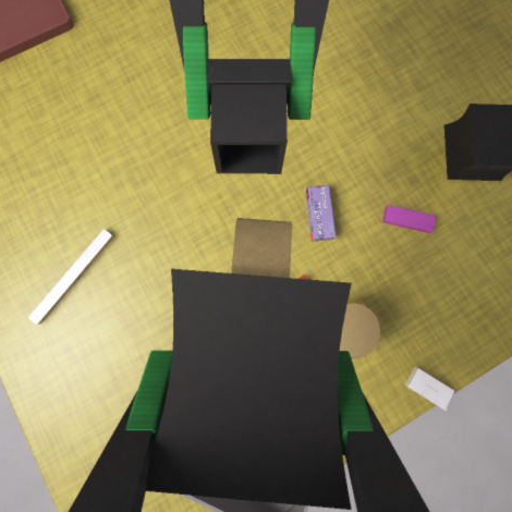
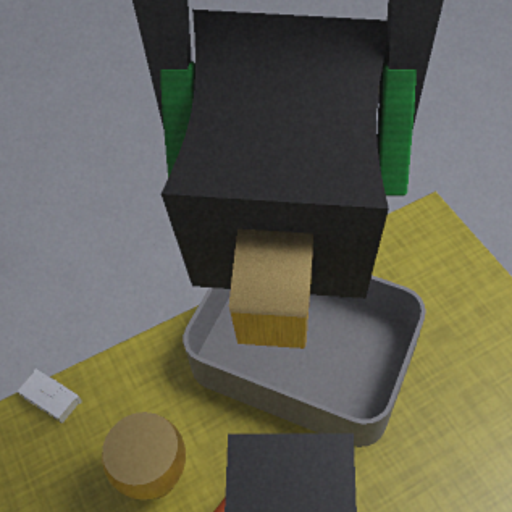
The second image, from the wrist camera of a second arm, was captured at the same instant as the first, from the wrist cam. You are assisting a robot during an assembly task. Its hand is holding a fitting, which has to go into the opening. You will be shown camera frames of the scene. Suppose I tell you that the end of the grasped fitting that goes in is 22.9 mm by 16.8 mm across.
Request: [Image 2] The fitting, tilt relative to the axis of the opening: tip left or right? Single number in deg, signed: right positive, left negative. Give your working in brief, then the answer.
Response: Tip at [269, 331]
50 mm back along its center line: [286, 144]
If it were straight, that would be at [272, 151]
The difference has a component of 14.6 px right
At about 3.92 px/mm, that's 14.6 / 3.92 = 3.7 mm
Its tail end leans asin(3.7 / 50) = 4° that way, so its tip points left
Answer: -4

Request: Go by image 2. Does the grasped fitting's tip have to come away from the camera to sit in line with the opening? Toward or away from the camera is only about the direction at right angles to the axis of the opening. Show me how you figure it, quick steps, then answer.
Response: Image 2: tip at [269, 331], opening at [290, 451]
Image 1: tip at [263, 230], opening at [248, 159]
Let g be the gap along the axis, d the offset away from image 2's camera, and s the offset to the right in image 2
s ≈ -4.8 mm
In image 2 it looks 26.1 mm out along the axis: 0.97 g - 0.23 d = 26.1
In image 1 it looks 22.6 mm out along the axis: 0.93 g + 0.36 d + 0.01 s = 22.6
Solving: g = 25.9 mm, d = -4.1 mm
Answer: Yes

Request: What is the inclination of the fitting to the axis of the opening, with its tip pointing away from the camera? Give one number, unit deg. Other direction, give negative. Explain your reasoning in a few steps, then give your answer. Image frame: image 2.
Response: Tip at [269, 331]
50 mm back along its center line: [286, 144]
If it were straight, that would be at [272, 151]
The difference has a component of 8.0 px toward the camera
At about 2.41 px/mm, that's 8.0 / 2.41 = 3.3 mm
Its tail end leans asin(3.3 / 50) = 4° that way, so its tip points away from the camera
Answer: +4

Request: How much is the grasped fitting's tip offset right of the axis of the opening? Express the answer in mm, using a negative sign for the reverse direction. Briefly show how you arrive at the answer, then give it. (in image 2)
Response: Tip at [269, 331], opening at [290, 451]
Gap along the axis ≈ 25.8 mm
Pushed straight in, it lands at [267, 447]
Its miss has a component of 22.9 px left
Scale that way ≈ 4.76 px/mm
Offset = 22.9 / 4.76 = 4.8 mm
Answer: -4.8
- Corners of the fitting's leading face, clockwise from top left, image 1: [237, 217], [291, 221], [285, 240], [239, 237]
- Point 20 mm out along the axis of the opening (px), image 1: [248, 215]
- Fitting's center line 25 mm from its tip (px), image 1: [257, 309]
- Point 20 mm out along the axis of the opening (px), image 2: [290, 362]
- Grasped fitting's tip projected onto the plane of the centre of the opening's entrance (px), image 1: [262, 154]
